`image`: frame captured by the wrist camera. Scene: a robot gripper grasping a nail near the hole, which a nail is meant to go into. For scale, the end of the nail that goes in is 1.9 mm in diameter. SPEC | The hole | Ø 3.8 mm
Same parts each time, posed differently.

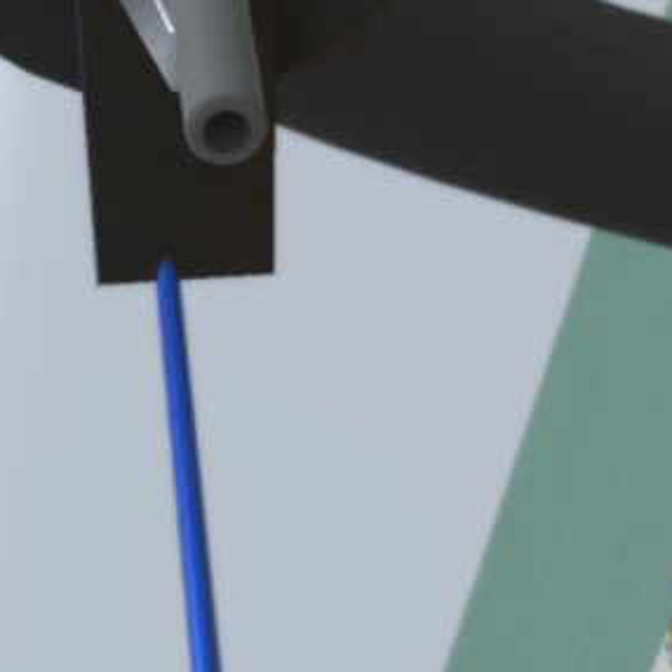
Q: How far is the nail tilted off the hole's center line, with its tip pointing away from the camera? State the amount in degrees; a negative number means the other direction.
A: 0.0
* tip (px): (165, 259)
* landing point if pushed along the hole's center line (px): (158, 189)
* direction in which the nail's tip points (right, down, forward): [-0.07, -0.81, 0.58]
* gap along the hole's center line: 8 mm

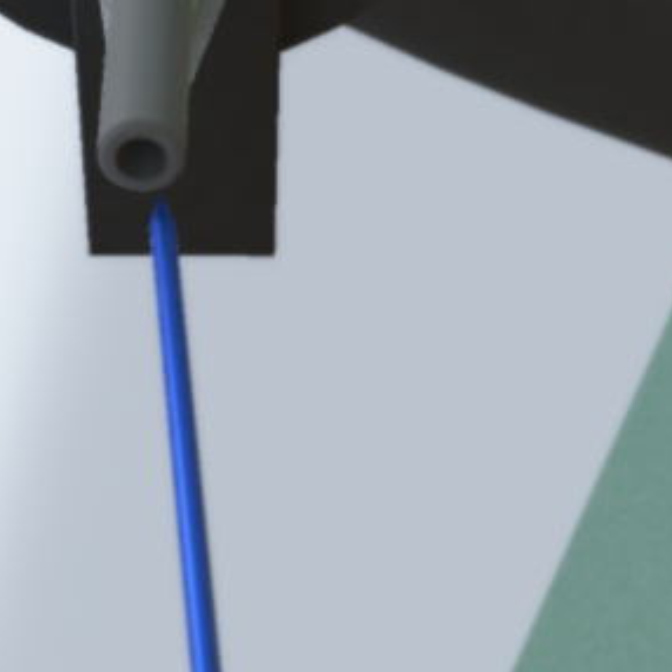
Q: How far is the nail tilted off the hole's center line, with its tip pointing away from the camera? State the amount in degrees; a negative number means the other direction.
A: -2.4
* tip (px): (159, 197)
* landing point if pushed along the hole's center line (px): (160, 195)
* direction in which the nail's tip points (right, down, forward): [-0.08, -0.87, 0.49]
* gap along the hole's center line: 0 mm

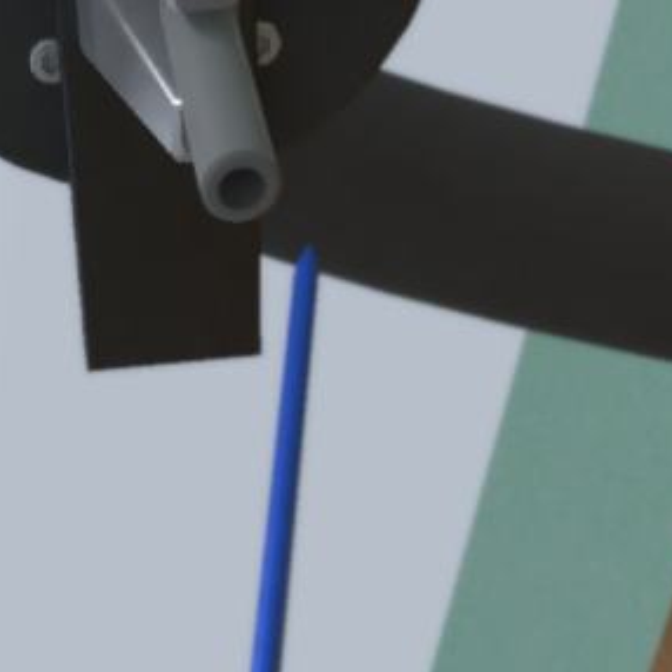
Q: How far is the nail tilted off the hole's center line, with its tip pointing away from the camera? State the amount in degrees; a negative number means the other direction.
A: -2.3
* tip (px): (309, 246)
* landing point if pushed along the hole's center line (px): (290, 182)
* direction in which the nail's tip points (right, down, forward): [0.11, -0.82, 0.56]
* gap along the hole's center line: 8 mm

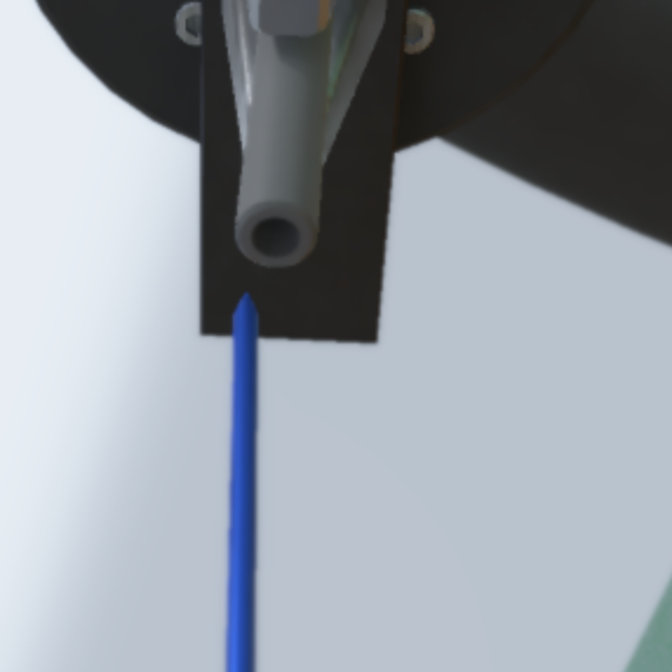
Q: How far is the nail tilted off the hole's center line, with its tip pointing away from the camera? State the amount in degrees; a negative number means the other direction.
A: +4.2
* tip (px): (246, 293)
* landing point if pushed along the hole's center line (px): (249, 268)
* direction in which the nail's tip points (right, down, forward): [0.04, -0.77, 0.63]
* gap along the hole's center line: 3 mm

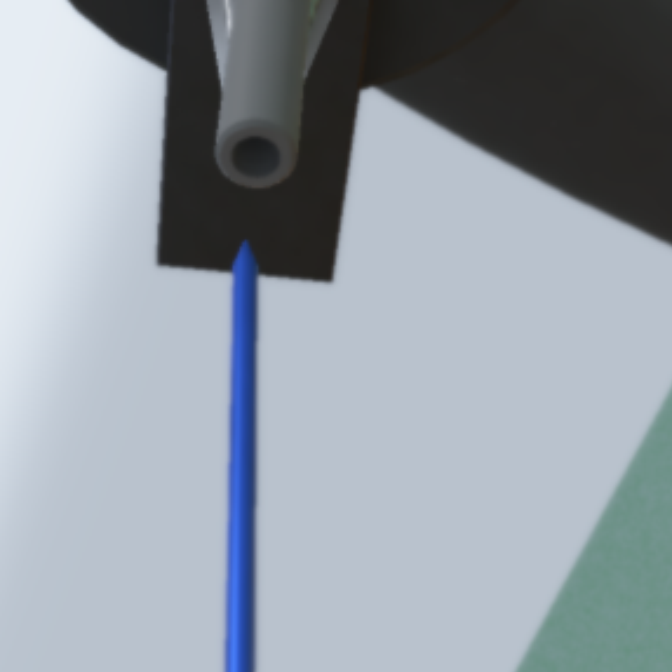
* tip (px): (245, 242)
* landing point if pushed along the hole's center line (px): (253, 173)
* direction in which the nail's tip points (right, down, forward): [0.03, -0.83, 0.56]
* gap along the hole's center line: 8 mm

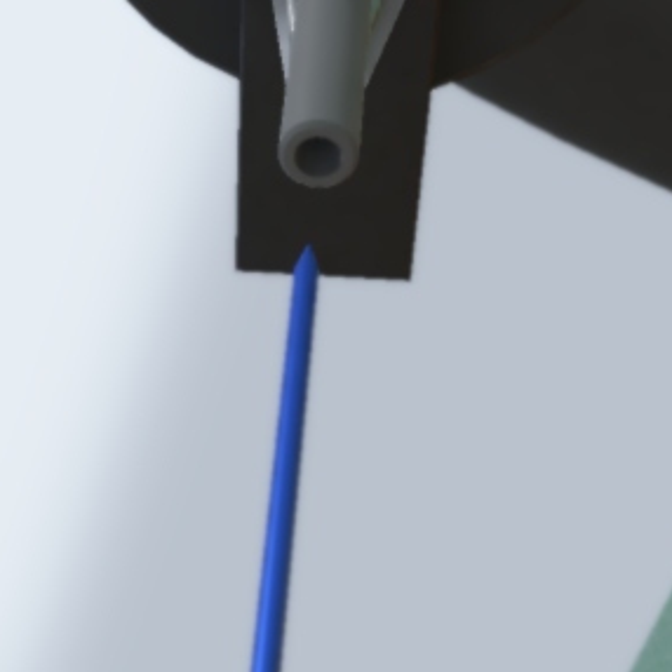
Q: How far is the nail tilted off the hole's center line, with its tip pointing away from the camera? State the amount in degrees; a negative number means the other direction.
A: 0.0
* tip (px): (309, 246)
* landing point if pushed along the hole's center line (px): (318, 157)
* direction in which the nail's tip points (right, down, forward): [0.11, -0.82, 0.56]
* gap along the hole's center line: 10 mm

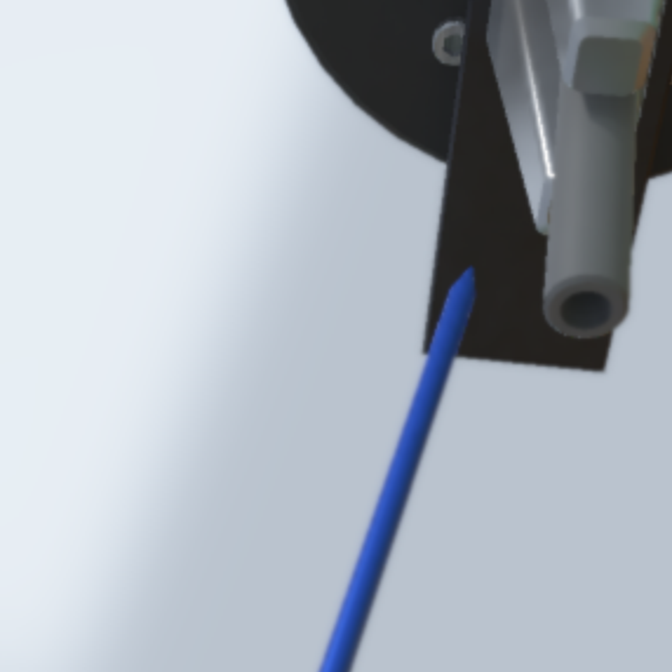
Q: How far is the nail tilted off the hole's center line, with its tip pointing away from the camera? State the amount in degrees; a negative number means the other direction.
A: +1.9
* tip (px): (471, 268)
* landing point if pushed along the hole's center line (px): (471, 266)
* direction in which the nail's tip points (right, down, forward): [0.31, -0.79, 0.53]
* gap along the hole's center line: 0 mm

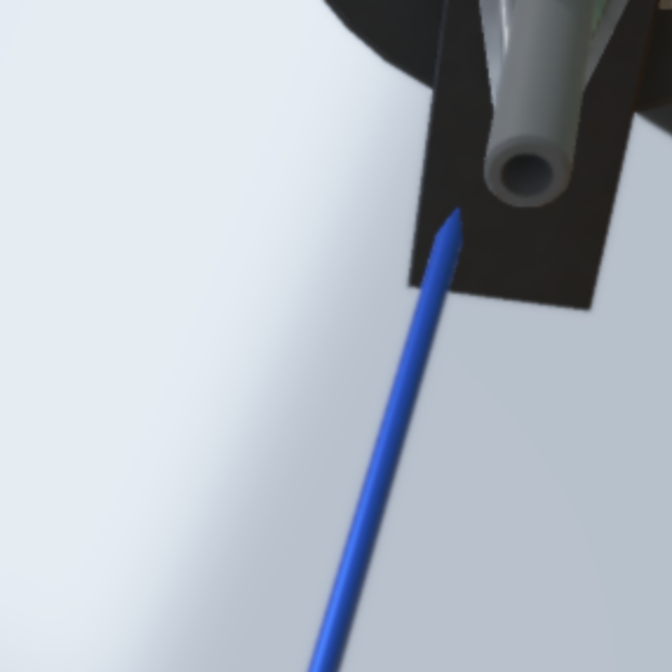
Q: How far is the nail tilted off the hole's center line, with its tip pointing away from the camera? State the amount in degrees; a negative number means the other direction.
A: -5.7
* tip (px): (457, 209)
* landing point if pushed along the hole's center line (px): (468, 156)
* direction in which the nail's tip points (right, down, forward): [0.28, -0.84, 0.45]
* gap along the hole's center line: 6 mm
